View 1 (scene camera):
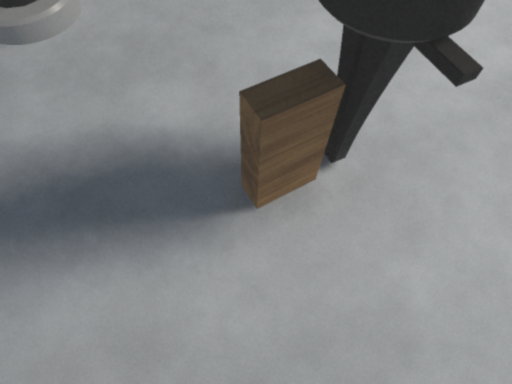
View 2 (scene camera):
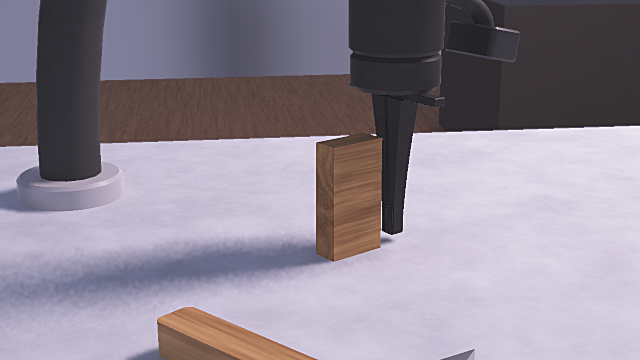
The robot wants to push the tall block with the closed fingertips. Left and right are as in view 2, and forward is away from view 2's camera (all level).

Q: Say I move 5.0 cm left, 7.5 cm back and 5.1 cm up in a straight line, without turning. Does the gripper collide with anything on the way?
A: Yes
